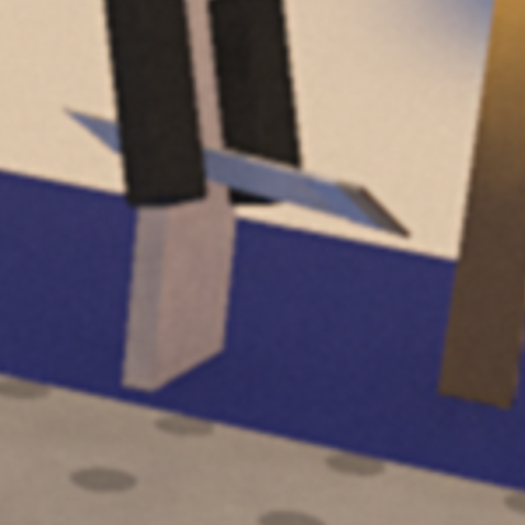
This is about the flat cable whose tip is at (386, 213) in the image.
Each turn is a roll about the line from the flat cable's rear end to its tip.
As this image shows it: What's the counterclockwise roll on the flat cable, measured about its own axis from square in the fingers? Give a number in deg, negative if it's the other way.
-31
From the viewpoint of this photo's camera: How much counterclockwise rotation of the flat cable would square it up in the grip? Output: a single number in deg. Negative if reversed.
31
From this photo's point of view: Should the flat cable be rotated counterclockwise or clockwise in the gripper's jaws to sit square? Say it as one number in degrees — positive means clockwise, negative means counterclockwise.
-31
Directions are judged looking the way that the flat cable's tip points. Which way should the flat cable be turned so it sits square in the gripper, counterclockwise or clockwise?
Clockwise
